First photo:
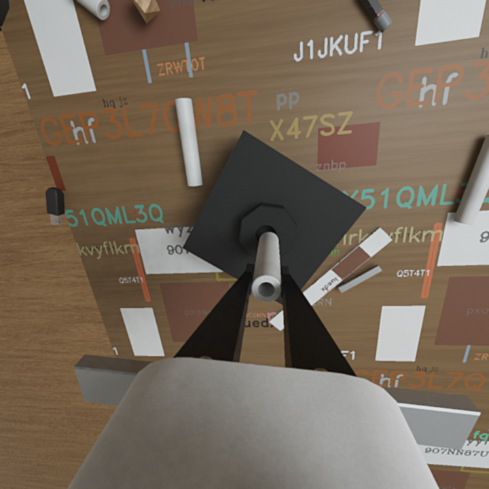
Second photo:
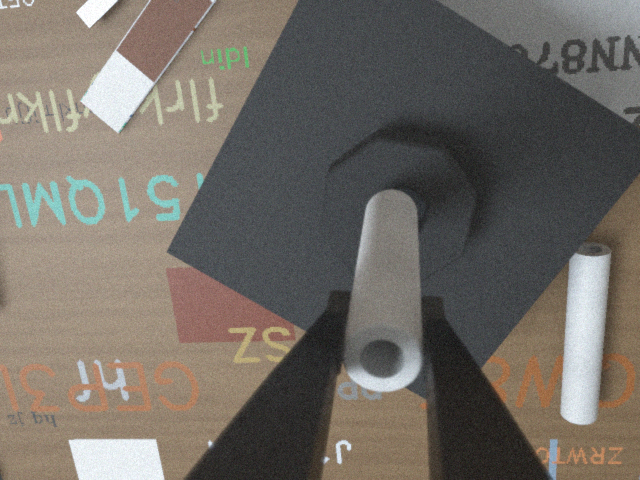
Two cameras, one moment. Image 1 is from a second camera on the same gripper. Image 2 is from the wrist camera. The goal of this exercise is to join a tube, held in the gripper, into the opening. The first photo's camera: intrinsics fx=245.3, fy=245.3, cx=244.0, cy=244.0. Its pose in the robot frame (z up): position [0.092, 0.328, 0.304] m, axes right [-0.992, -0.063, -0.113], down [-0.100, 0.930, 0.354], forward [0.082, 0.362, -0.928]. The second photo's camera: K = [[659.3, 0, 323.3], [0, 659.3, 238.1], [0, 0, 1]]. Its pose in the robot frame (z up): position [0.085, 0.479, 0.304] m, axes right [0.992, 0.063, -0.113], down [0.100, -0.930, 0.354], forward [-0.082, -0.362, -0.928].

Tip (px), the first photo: (268, 241)
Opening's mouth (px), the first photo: (265, 235)
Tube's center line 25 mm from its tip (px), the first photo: (268, 250)
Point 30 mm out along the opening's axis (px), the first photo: (264, 246)
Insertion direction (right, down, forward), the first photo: [0.11, -0.35, 0.93]
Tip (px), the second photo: (391, 214)
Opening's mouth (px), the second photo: (400, 214)
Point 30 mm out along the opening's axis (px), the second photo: (399, 244)
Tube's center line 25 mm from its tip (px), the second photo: (389, 242)
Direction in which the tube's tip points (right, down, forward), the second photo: [0.12, -0.38, 0.92]
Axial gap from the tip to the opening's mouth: 9 mm
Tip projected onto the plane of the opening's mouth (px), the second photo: (391, 206)
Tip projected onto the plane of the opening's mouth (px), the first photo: (269, 238)
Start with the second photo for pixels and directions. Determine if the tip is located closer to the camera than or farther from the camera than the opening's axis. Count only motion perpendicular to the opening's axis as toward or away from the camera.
Closer
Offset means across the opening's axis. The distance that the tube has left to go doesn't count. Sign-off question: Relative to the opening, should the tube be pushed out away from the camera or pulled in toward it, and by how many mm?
Out away from the camera, 3 mm
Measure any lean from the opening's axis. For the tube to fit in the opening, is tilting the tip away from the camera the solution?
Yes
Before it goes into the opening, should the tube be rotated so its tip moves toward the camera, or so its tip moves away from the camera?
It should be rotated so its tip moves away from the camera.
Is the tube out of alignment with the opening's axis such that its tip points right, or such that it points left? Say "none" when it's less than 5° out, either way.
none
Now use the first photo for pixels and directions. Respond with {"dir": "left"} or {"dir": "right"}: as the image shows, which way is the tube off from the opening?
{"dir": "right"}
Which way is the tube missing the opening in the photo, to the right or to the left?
It's missing it to the right.
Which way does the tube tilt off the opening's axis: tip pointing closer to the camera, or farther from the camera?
Farther
